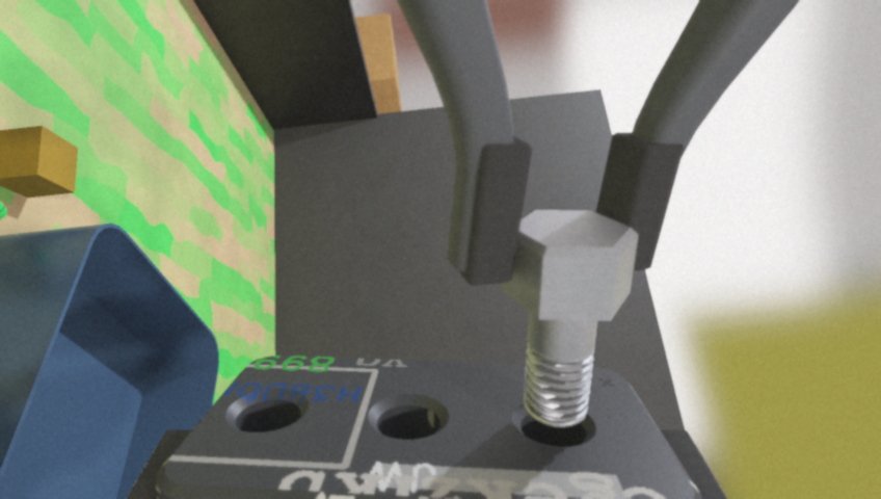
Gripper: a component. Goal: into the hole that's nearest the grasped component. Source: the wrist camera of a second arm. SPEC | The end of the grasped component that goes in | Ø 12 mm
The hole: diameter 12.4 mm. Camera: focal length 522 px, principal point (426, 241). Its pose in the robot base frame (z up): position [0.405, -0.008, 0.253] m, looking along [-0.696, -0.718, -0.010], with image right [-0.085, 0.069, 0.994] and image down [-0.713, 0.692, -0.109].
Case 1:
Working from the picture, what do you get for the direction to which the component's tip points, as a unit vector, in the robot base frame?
[-0.93, 0.36, -0.08]
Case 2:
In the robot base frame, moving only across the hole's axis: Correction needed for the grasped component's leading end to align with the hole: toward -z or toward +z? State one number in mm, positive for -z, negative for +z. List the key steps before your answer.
Move to the right ≈ 0.0 mm, along [0.04, 0.31, 0.95]
Move away from the viewer ≈ 0.0 mm, along [-0.51, -0.81, 0.29]
z: 0.0 × 0.95 + 0.0 × 0.29 = 0.0 mm
Answer: 0.0
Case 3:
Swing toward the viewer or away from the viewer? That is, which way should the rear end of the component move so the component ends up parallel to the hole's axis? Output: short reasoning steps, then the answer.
If it were straight, the component would be seen about 60° from end-on
It's seen about 51° from end-on
Its rear end leans 60 - 51 = 9° toward the viewer, so its tip points away from the viewer
Answer: Away
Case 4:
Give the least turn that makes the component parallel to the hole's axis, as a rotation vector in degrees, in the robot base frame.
[0, -2, -9]
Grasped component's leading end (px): (554, 406)
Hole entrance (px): (553, 421)
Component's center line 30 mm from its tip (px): (567, 262)
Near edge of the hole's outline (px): (552, 440)
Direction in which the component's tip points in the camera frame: [0.02, 0.92, 0.39]
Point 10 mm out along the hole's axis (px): (557, 373)
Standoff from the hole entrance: 3.2 mm
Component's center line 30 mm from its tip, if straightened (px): (566, 253)
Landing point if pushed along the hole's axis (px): (553, 421)
